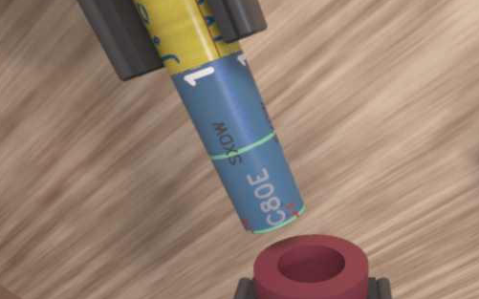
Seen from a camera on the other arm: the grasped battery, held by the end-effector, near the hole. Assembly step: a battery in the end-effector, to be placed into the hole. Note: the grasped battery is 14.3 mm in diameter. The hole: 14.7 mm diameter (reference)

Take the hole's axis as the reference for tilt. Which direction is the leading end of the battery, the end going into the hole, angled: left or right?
right

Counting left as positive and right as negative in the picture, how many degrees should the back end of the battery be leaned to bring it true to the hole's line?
-18°

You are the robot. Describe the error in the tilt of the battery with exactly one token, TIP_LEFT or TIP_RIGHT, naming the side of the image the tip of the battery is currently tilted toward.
TIP_RIGHT

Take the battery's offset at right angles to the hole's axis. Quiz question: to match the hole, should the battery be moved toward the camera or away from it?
Toward it

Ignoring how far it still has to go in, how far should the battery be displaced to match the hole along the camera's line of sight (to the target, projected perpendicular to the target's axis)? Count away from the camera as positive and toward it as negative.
-7.8 mm

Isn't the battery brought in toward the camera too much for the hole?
No

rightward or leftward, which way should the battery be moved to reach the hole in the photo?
rightward

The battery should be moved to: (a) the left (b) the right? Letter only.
b

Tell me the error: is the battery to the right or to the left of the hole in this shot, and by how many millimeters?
To the left, 7.2 millimeters

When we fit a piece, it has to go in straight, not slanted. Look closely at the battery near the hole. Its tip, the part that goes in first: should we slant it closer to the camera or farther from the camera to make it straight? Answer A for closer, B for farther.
B

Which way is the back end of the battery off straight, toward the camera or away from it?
Away from the camera, by 4°.
